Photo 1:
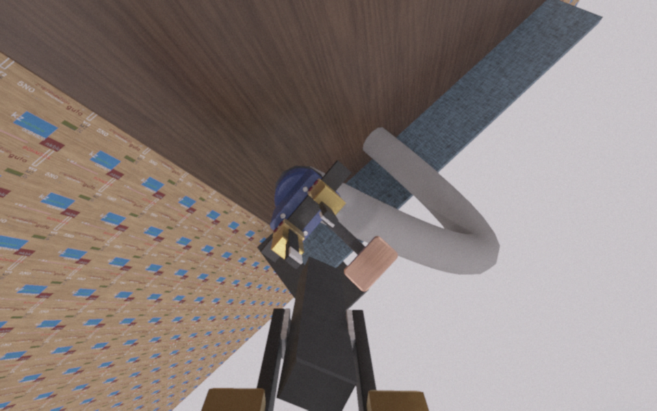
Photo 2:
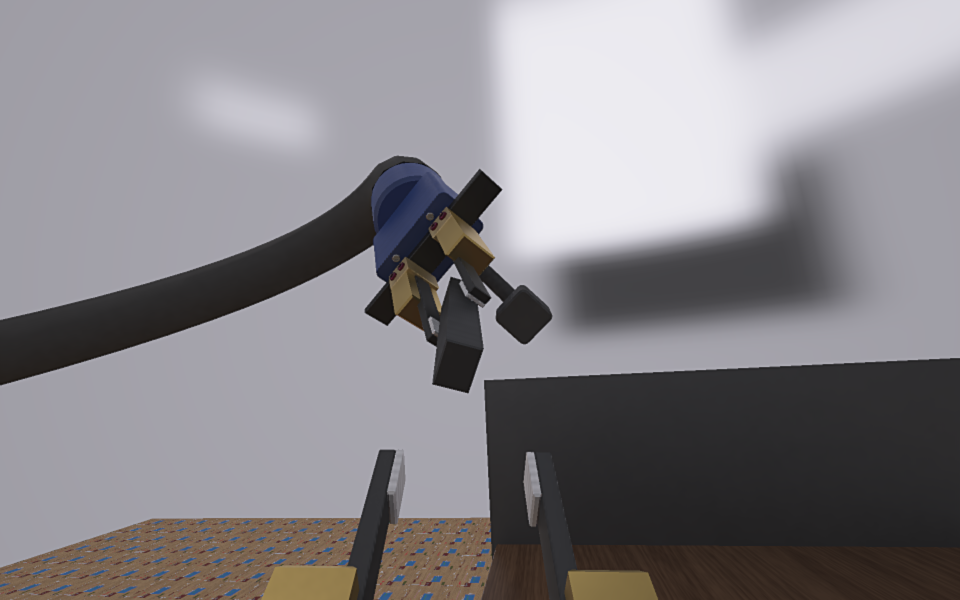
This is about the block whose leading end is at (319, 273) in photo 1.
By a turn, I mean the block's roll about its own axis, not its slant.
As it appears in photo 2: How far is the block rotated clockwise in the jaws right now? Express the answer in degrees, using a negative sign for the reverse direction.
-23

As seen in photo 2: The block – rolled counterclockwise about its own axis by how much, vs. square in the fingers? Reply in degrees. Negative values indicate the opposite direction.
+23

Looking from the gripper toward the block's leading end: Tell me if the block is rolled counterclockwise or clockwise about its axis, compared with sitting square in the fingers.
clockwise

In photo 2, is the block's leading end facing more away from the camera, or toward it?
toward

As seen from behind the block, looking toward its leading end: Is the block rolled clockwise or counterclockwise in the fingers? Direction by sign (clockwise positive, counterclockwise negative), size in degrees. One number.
+23
